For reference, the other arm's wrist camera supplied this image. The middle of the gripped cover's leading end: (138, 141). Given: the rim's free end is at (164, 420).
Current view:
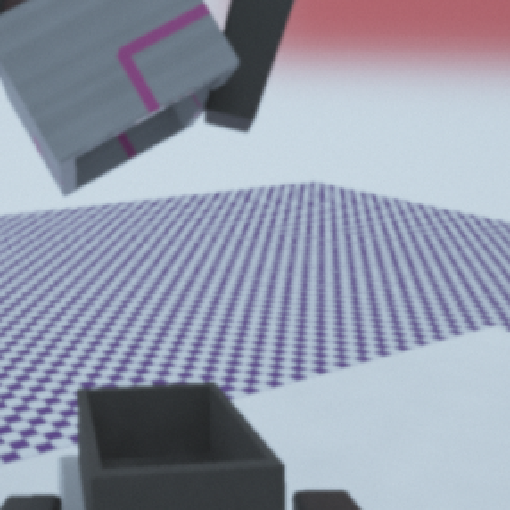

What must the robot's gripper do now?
Tilt the gripped cover's tail end 29° right and 4° toward the camera, pivoting on its leading end. Shift the gripped cover 3.0 mm right and 22.5 mm toward the camera. Then slide it straight on.
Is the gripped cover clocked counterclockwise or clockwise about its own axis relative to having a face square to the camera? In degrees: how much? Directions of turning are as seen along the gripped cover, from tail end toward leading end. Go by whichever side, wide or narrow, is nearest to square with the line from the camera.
Counterclockwise, 8°
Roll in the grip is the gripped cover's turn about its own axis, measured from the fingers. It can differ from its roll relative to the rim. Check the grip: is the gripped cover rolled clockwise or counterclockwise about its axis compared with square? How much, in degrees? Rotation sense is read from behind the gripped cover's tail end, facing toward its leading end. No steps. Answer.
Counterclockwise, 10°
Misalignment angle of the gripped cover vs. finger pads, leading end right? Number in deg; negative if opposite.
43
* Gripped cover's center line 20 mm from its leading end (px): (76, 32)
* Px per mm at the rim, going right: 7.5
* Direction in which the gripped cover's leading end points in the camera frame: [0.50, 0.87, -0.04]
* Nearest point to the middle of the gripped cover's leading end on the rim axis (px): (159, 133)
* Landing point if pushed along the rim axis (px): (143, 380)
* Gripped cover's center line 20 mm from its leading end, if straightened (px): (136, 13)
